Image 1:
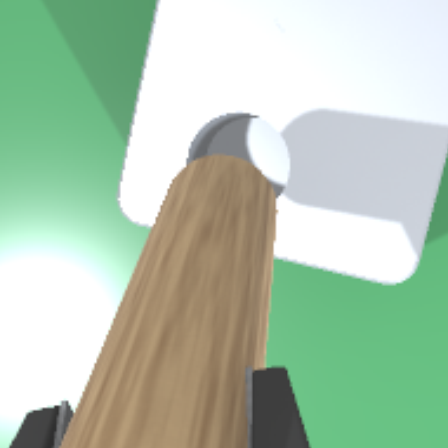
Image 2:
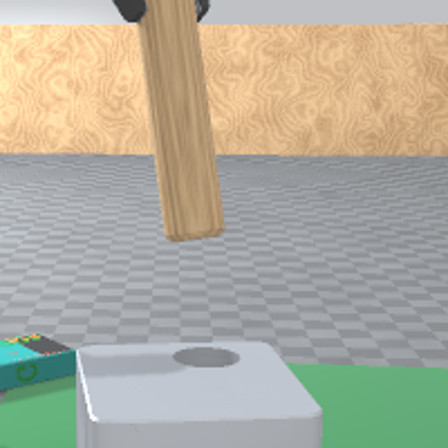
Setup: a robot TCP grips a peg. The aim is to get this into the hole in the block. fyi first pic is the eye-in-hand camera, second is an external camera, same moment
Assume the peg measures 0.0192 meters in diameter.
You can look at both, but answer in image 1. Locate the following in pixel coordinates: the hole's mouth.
(237, 165)
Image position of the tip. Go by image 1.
(221, 205)
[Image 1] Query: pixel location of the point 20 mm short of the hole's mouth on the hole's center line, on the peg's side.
(225, 166)
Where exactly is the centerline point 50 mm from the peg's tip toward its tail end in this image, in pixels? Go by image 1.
(190, 335)
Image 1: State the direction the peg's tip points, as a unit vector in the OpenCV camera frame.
[0.09, -0.39, 0.92]
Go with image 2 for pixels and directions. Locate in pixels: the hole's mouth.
(206, 357)
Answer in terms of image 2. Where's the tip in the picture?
(195, 238)
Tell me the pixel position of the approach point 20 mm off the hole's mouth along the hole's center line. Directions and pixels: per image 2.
(207, 296)
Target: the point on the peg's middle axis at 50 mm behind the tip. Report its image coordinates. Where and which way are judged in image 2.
(174, 82)
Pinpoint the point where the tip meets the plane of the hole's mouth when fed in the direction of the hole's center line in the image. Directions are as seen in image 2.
(193, 351)
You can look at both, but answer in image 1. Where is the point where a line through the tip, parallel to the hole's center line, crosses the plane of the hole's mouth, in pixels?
(245, 197)
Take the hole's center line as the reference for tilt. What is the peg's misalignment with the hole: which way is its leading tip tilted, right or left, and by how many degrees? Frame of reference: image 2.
Right, 9 degrees
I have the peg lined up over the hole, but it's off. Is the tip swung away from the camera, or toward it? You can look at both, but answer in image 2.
Toward the camera.
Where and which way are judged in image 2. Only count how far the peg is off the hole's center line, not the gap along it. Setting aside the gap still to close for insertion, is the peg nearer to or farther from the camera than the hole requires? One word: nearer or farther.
farther
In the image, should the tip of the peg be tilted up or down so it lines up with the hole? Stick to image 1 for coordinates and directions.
down
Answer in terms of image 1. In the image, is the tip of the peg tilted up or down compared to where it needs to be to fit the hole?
up
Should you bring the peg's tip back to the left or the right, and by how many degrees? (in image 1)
The right, 3°
